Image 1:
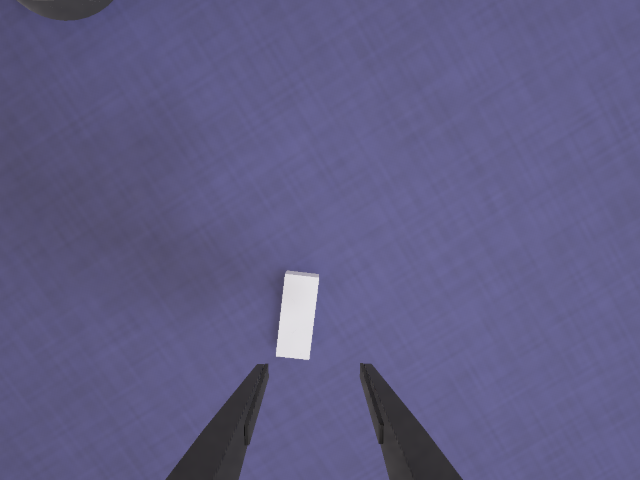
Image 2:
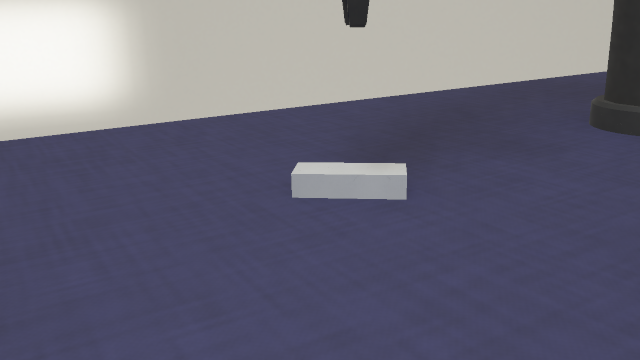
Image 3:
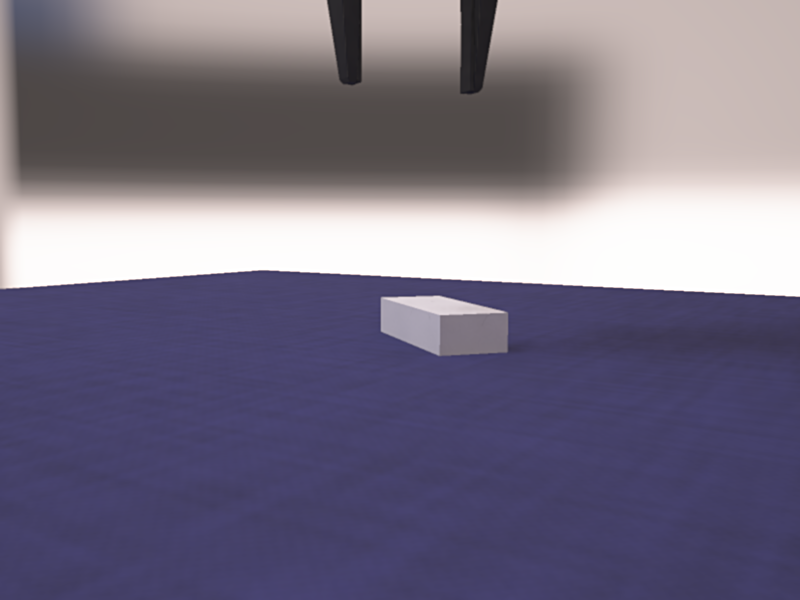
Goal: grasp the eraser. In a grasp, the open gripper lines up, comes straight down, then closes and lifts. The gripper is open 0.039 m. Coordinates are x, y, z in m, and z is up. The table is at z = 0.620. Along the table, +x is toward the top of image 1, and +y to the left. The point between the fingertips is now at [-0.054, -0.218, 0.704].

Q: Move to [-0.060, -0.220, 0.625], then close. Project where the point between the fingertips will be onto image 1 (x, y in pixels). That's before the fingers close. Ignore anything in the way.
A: [316, 318]

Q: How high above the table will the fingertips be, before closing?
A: 0.005 m

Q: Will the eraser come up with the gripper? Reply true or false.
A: false
